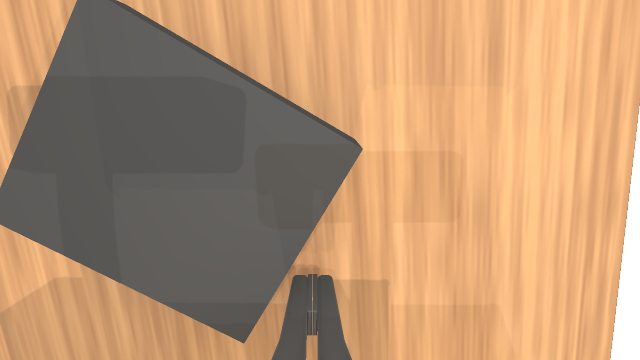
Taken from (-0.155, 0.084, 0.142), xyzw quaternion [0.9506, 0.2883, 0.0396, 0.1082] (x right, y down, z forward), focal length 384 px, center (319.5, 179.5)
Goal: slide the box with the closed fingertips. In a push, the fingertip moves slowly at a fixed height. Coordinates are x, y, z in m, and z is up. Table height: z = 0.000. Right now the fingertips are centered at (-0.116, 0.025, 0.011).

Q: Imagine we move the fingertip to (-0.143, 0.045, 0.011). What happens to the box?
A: It slides, and turns counterclockwise by about 10° (seen from above).

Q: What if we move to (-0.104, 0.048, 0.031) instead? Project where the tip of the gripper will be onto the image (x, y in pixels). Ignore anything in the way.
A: (384, 279)
